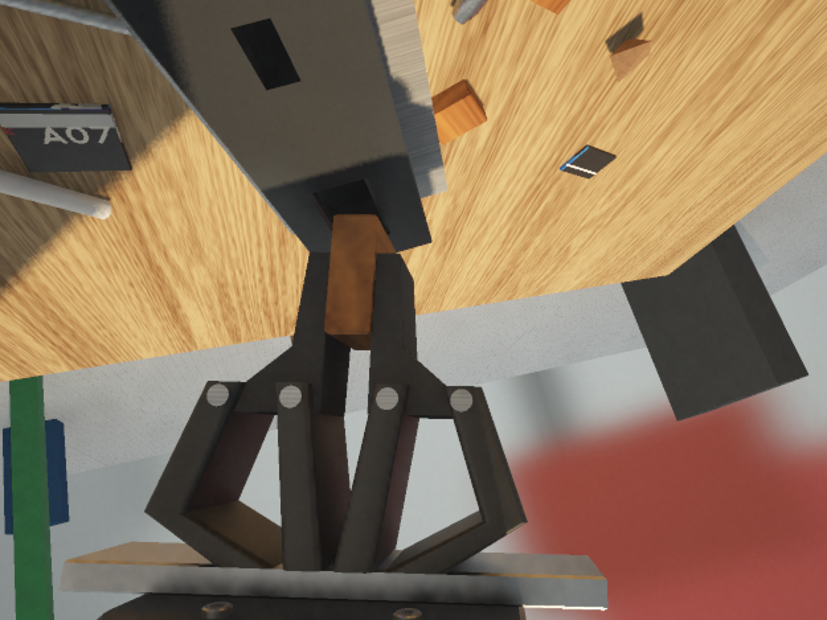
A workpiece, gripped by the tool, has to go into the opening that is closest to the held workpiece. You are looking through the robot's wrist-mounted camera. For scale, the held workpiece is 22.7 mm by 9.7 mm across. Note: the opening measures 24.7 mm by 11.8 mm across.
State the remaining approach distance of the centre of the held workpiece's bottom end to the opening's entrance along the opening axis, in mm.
4.5 mm
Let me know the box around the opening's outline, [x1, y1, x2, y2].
[312, 181, 387, 245]
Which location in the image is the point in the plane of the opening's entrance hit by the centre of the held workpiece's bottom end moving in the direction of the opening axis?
x=363, y=216
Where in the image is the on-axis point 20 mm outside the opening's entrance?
x=372, y=289
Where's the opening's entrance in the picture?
x=353, y=216
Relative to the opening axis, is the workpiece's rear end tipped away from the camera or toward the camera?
away
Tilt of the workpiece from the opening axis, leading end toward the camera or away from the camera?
toward
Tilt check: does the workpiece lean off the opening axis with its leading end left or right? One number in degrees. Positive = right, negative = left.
17
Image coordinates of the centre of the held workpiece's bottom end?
x=367, y=232
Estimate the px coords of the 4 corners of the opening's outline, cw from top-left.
x=312, y=195, x=364, y=181, x=387, y=233, x=344, y=245
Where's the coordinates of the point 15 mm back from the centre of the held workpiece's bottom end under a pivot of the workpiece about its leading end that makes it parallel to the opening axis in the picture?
x=381, y=287
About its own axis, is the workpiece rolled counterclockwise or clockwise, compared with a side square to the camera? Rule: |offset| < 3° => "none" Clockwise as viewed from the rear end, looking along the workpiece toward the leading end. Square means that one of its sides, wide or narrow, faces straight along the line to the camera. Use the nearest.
counterclockwise
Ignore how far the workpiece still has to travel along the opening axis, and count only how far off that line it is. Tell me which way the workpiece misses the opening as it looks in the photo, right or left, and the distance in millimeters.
Right, 2.3 millimeters
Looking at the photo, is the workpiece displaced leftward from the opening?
No
